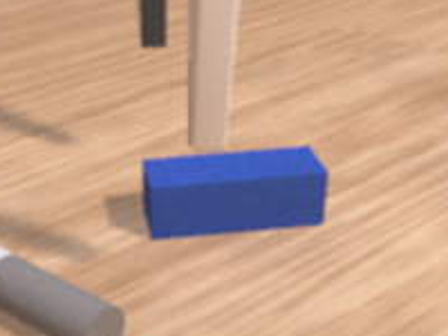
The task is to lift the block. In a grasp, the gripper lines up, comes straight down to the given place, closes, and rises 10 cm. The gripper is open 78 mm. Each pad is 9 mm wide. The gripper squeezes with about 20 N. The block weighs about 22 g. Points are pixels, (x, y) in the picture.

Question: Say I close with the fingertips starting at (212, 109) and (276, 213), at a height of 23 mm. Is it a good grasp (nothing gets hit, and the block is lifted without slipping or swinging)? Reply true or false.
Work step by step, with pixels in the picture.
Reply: Way in: clear.
Between the pads: nothing. They close 3 mm short of it.
Answer: false
